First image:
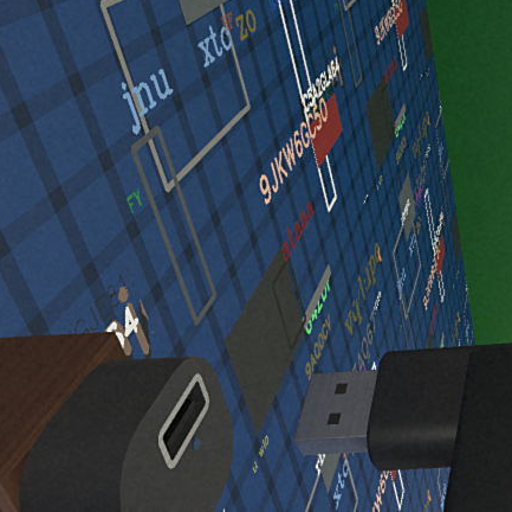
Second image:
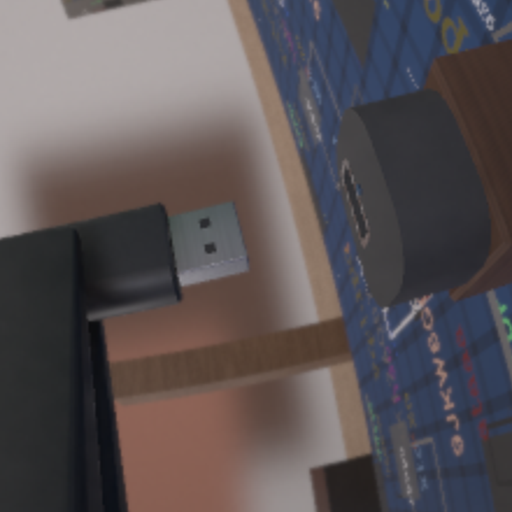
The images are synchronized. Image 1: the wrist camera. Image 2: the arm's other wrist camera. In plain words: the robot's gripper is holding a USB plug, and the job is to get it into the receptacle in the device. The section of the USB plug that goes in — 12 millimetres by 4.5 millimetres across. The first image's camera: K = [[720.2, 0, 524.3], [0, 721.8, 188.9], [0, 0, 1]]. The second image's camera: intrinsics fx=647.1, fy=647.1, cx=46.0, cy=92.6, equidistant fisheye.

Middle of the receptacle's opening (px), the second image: [355, 202]
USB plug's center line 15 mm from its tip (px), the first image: [399, 407]

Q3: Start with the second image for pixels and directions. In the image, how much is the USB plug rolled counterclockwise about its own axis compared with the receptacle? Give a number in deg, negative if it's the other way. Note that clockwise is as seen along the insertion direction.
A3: 13.8

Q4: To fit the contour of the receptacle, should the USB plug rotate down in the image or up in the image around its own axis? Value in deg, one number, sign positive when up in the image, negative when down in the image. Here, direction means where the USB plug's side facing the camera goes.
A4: -13.8
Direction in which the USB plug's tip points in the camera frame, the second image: [0.95, -0.25, -0.20]
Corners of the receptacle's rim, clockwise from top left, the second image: [346, 163], [368, 230], [362, 242], [343, 177]
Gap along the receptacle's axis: 20 mm
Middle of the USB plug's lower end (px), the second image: [241, 235]
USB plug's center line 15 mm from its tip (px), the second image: [156, 255]
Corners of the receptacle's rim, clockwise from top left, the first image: [197, 379], [206, 403], [171, 462], [161, 437]

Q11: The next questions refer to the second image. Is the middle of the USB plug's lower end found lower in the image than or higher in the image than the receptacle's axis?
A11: Lower

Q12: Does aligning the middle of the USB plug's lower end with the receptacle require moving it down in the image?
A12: No
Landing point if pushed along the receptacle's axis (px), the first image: [181, 419]
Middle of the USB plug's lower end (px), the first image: [306, 413]
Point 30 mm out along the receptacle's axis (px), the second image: [185, 241]

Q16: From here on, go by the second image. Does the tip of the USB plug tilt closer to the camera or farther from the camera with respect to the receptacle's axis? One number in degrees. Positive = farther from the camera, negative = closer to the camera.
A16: -1.7
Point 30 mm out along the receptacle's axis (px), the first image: [368, 411]
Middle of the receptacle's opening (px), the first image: [185, 419]
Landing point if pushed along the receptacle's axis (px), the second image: [355, 208]
